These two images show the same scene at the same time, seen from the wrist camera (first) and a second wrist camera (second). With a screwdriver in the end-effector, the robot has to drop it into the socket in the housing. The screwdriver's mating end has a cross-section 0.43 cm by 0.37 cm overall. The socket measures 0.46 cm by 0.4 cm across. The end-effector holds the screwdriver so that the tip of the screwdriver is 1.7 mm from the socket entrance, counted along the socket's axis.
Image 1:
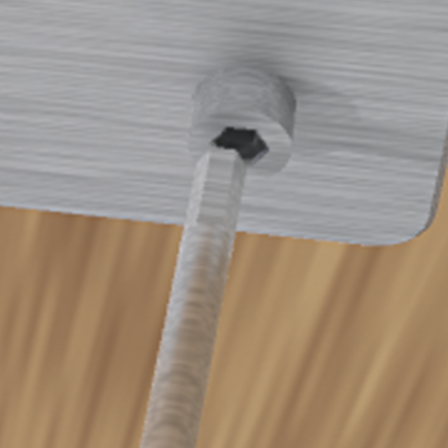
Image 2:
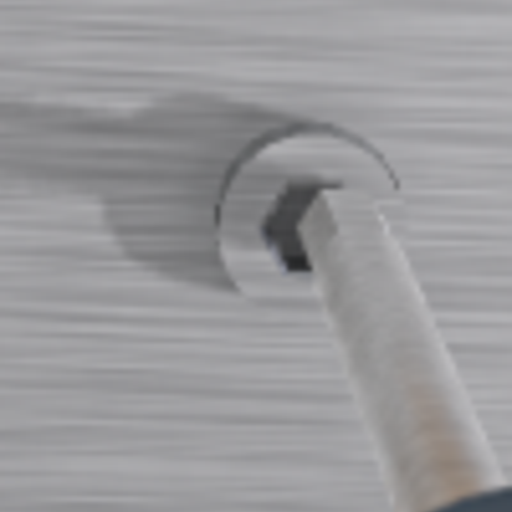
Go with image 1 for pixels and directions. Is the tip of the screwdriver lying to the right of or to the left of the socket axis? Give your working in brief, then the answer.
Tip at (222, 162), socket at (239, 146)
Gap along the axis ≈ 1.7 mm
Pushed straight in, it lands at (224, 148)
Its miss has a component of 15.1 px left
Scale that way ≈ 11.59 px/mm
Offset = 15.1 / 11.59 = 1.3 mm
Answer: Left
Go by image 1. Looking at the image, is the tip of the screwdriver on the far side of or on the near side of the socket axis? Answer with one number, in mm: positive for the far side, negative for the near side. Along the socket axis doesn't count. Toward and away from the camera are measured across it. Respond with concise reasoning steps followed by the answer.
Tip at (222, 162), socket at (239, 146)
Gap along the axis ≈ 1.7 mm
Pushed straight in, it lands at (224, 148)
Its miss has a component of 3.4 px to the far side
Scale that way ≈ 7.94 px/mm
Offset = 3.4 / 7.94 = 0.4 mm
Answer: 0.4
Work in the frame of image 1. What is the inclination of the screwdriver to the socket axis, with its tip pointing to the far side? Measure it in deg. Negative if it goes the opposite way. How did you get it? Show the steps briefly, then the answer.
If it were straight, the screwdriver would be seen about 47° from end-on
It's seen about 43° from end-on
Its rear end leans 47 - 43 = 4° to the near side, so its tip points to the far side
Answer: 4
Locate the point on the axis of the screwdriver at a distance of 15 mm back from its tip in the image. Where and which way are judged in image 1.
(199, 284)
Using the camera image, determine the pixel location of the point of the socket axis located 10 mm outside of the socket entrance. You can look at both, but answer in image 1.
(230, 232)
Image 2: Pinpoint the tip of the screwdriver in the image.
(342, 226)
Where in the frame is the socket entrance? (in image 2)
(312, 230)
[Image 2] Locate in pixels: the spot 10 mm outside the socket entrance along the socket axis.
(320, 260)
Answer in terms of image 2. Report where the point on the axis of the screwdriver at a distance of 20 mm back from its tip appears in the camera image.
(381, 326)
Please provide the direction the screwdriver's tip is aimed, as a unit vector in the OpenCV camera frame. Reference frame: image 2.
[-0.08, -0.06, 1.00]
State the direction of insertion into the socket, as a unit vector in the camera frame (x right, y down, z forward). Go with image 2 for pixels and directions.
[-0.03, 0.02, 1.00]
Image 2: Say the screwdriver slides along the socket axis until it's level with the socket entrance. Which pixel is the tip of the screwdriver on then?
(340, 222)
